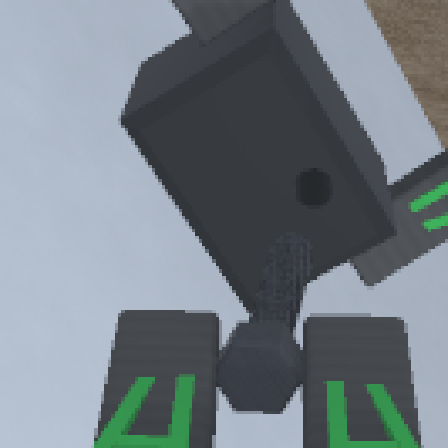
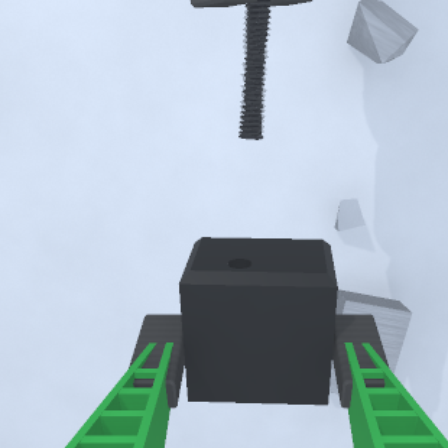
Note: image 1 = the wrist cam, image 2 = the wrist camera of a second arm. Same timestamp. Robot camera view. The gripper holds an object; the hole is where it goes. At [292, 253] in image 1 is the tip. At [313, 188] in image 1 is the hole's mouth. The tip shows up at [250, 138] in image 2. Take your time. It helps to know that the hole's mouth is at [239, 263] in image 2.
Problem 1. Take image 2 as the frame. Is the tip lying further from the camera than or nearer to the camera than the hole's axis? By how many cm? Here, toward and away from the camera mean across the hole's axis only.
Further, 0.17 cm
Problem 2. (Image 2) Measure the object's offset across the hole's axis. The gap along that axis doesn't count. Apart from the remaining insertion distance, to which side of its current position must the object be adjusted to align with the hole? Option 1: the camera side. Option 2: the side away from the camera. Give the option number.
1
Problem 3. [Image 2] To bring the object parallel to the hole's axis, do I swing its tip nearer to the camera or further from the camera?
Further
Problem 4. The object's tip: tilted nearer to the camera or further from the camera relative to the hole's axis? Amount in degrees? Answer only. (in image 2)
Nearer, 5°
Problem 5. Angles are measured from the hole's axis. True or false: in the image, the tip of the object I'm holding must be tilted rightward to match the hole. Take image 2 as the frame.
True
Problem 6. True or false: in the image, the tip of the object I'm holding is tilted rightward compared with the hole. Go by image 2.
False
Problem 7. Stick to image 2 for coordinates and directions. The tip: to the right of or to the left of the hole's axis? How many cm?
Right, 0.25 cm
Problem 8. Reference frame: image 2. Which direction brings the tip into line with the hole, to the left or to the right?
Left
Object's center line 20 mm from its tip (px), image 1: [271, 326]
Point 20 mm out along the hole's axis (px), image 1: [316, 245]
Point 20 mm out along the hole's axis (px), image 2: [238, 168]
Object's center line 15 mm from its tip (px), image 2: [255, 50]
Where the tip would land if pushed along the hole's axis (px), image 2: [251, 260]
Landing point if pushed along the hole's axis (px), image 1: [292, 180]
